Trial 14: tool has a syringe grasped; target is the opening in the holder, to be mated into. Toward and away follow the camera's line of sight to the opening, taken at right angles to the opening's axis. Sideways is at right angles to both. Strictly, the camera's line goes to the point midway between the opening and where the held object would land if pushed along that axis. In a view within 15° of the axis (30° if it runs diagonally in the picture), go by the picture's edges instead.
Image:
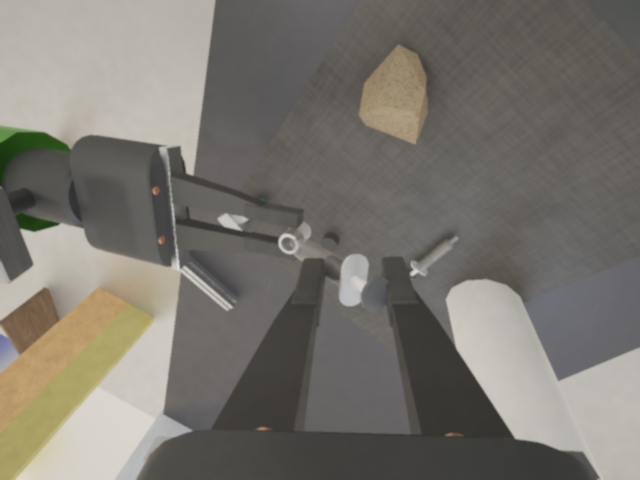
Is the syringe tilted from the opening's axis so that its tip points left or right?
Left

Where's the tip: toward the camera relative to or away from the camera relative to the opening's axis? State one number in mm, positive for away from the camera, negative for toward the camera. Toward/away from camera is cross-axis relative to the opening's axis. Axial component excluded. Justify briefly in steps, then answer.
Tip at [292, 242], opening at [288, 244]
Gap along the axis ≈ 2.8 mm
Pushed straight in, it lands at [294, 240]
Its miss has a component of 7.1 px toward the camera
Scale that way ≈ 1.49 px/mm
Offset = 7.1 / 1.49 = 4.8 mm
=> -4.8

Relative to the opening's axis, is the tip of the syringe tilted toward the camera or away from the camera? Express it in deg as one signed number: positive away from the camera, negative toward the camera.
38

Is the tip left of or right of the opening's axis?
Right

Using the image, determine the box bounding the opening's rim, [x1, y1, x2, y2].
[280, 237, 295, 251]

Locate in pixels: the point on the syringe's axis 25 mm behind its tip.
[313, 255]

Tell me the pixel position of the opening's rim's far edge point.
[283, 248]

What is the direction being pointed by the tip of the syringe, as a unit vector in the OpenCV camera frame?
[-0.48, -0.25, 0.84]

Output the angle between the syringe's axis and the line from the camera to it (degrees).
29

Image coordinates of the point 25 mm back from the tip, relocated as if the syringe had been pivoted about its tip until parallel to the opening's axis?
[274, 261]
